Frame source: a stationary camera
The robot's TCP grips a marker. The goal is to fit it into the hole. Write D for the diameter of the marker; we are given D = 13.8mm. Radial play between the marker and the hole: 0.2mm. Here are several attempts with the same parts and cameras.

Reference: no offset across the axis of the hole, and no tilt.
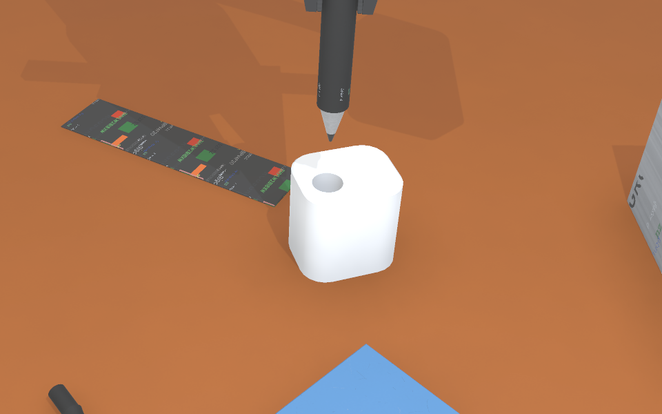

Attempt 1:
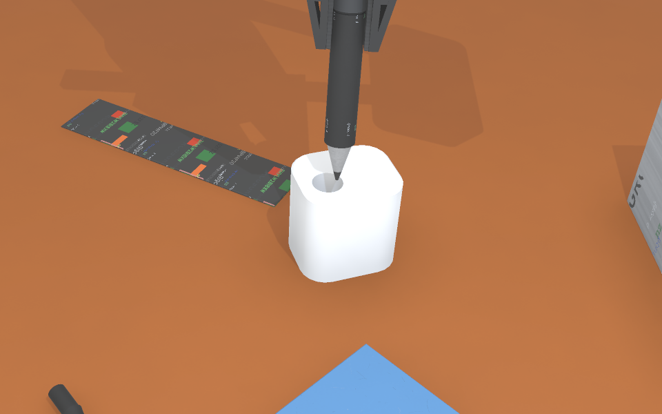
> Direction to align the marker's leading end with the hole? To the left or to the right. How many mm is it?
4 mm left
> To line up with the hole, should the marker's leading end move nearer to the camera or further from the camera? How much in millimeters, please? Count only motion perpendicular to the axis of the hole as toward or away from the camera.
1 mm nearer
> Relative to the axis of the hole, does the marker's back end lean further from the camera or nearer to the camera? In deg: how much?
10° further
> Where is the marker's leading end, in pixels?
(336, 179)
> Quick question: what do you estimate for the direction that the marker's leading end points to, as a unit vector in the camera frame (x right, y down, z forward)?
[-0.06, 0.87, 0.49]

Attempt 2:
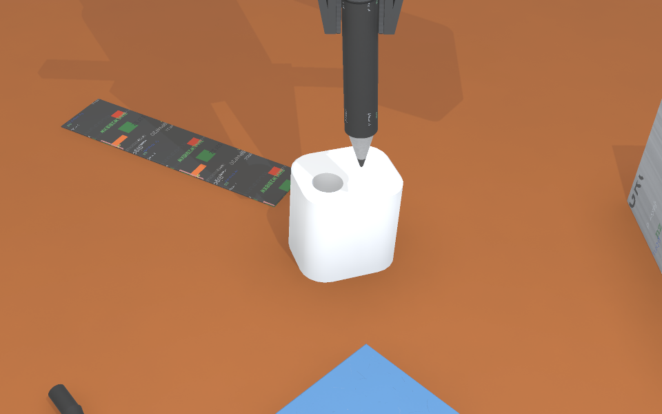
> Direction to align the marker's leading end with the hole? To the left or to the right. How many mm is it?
14 mm left
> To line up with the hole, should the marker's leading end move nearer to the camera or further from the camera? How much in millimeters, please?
14 mm further
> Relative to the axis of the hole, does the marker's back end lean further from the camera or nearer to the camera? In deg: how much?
0°
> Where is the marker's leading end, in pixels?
(361, 165)
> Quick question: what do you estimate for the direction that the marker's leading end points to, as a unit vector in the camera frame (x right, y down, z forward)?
[0.03, 0.77, 0.63]
